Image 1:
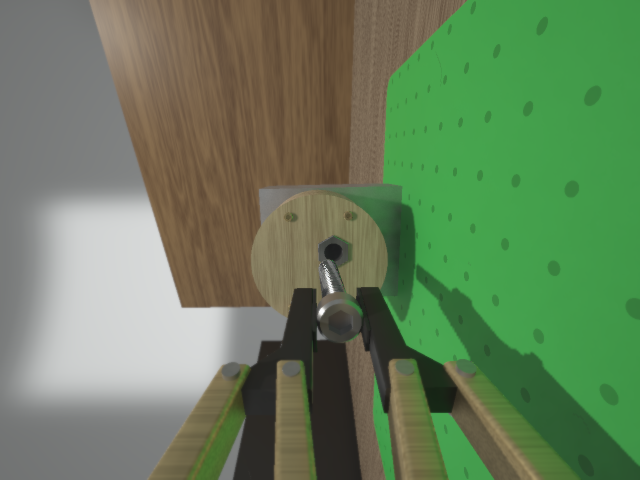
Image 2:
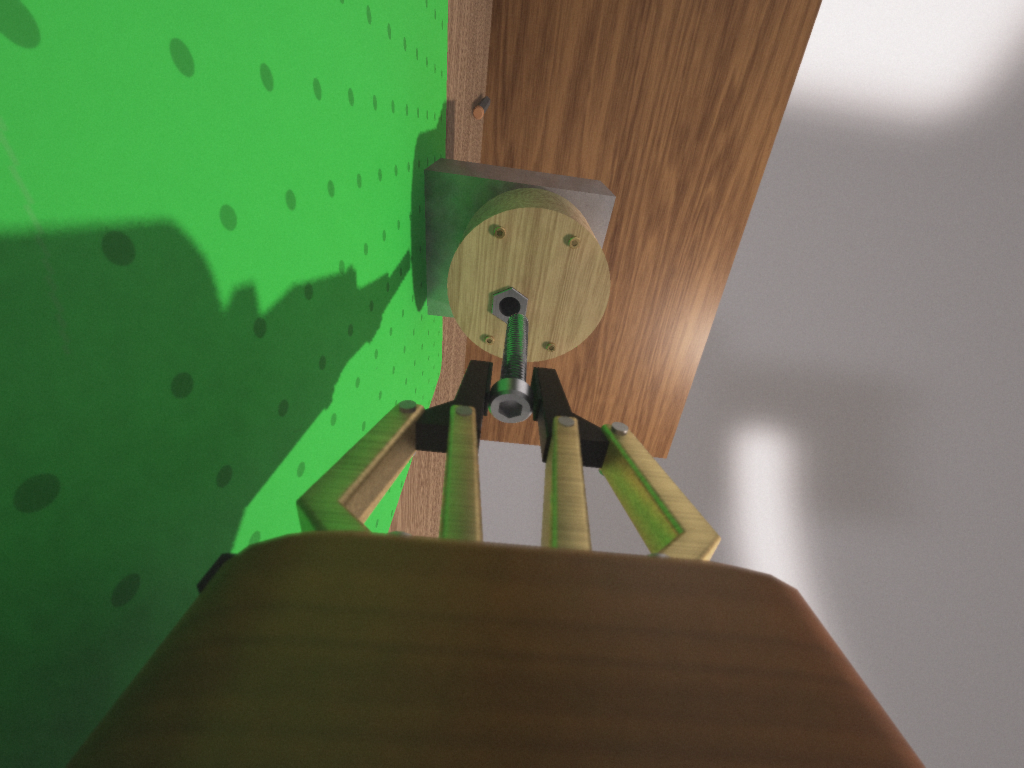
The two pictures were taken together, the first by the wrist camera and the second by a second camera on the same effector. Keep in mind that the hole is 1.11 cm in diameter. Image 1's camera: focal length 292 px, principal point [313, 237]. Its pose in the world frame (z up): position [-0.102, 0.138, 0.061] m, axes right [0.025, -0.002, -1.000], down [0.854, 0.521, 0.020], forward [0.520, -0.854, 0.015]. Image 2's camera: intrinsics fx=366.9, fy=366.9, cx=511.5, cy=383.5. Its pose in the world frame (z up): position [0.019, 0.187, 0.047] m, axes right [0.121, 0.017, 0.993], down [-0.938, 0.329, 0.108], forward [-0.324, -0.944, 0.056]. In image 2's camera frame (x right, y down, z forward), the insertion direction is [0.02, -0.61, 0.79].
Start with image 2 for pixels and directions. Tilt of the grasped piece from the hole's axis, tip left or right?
right

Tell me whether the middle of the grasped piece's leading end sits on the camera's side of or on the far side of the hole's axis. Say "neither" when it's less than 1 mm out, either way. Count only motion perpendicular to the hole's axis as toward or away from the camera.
camera's side

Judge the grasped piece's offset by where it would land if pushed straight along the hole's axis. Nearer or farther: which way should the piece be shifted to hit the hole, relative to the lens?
Farther

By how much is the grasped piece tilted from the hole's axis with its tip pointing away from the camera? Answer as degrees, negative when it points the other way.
-1

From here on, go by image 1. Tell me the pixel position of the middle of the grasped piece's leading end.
[327, 268]

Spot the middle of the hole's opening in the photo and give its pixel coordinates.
[333, 252]

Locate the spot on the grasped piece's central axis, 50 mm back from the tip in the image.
[337, 310]

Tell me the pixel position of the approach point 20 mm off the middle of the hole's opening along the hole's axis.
[335, 262]

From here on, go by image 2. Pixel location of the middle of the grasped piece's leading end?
[518, 322]

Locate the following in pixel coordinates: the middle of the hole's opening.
[509, 306]

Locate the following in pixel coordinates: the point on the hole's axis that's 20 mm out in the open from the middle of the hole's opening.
[508, 325]

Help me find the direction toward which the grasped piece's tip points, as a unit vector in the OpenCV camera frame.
[0.06, -0.63, 0.78]

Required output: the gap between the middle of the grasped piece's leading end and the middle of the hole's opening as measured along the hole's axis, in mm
20 mm

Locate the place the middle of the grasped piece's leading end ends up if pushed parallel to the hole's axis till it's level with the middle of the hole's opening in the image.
[518, 303]

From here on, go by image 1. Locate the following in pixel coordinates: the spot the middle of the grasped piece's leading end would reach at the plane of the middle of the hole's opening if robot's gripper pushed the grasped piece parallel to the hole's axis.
[326, 257]

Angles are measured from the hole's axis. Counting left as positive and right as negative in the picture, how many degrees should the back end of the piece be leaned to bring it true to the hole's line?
2°

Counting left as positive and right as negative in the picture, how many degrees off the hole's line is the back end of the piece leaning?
-2°
